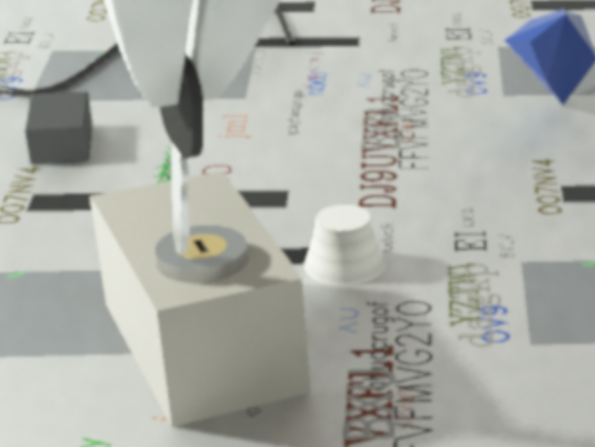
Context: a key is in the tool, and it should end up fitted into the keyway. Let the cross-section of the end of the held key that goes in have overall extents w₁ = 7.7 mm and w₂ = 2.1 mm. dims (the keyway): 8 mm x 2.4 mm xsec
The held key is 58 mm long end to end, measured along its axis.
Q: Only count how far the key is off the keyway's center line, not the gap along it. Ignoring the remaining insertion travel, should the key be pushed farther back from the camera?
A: Yes.
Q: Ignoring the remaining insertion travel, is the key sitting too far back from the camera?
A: No.
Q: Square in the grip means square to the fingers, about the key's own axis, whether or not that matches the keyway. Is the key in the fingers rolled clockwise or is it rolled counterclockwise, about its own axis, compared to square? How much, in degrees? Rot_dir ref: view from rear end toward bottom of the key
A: Hard to tell from this view: somewhere between 20° clockwise and 9° counterclockwise. I'd look again from closer, or from another side.
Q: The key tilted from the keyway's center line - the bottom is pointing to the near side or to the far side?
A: far side
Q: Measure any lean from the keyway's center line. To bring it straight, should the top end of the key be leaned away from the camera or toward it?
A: Lean it 4 degrees away from the camera.
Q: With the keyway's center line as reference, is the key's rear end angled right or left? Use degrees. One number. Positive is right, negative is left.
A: 5
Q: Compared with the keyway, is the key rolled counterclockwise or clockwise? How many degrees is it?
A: Unclear from this view: probably between 15° clockwise and 14° counterclockwise. I'd look again from closer, or from another side.
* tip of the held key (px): (181, 251)
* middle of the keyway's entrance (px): (200, 246)
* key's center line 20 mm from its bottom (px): (181, 186)
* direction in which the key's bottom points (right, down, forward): [-0.13, 0.81, 0.57]
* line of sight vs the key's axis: 58°
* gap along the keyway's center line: 2 mm
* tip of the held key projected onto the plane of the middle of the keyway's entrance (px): (182, 258)
